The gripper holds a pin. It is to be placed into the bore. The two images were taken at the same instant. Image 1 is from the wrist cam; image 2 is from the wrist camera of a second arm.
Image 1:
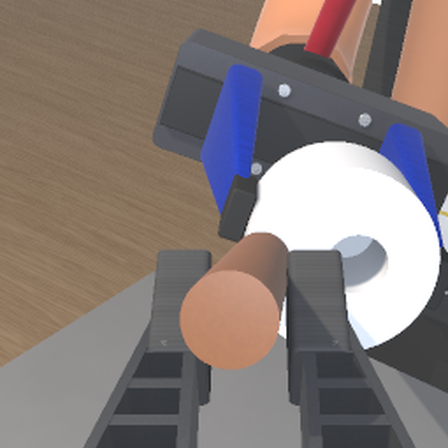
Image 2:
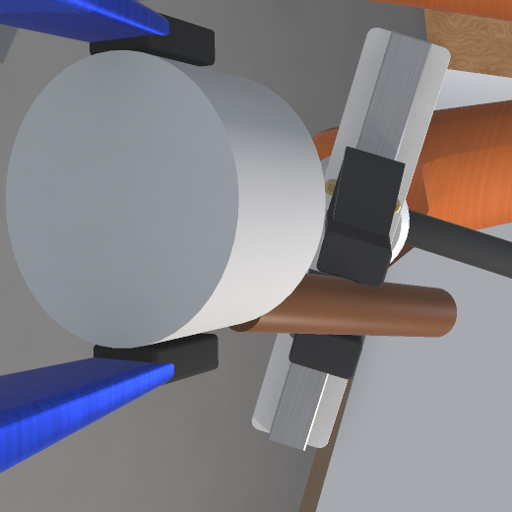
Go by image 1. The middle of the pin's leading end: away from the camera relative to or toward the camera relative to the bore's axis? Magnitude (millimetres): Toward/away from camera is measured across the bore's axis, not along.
Toward, 9.3 mm
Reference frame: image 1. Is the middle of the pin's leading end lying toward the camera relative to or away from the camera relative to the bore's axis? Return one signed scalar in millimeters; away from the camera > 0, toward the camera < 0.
-9.3
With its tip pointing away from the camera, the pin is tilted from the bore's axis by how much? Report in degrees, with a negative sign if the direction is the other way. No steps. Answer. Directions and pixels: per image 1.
+14
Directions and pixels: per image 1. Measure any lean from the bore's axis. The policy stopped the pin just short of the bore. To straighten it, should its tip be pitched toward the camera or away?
Its tip should be pitched toward the camera.
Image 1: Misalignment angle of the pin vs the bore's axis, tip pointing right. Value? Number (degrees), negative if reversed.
+1
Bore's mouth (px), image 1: [357, 264]
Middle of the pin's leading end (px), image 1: [261, 261]
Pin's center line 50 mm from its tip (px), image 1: [244, 292]
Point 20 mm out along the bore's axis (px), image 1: [367, 296]
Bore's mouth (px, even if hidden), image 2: [218, 180]
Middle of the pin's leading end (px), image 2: [241, 298]
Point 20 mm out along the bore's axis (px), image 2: [272, 183]
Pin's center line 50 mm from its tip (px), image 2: [381, 308]
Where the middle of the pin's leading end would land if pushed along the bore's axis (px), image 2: [207, 305]
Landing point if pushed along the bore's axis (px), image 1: [261, 243]
